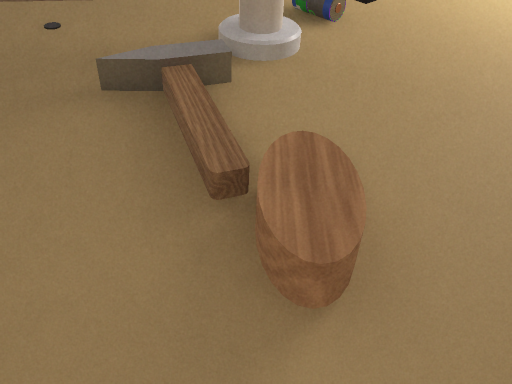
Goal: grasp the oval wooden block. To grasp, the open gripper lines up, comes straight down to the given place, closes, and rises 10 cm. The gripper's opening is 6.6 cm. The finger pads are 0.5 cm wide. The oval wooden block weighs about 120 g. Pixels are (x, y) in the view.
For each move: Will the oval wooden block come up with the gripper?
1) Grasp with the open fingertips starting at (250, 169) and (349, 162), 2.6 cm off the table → Yes
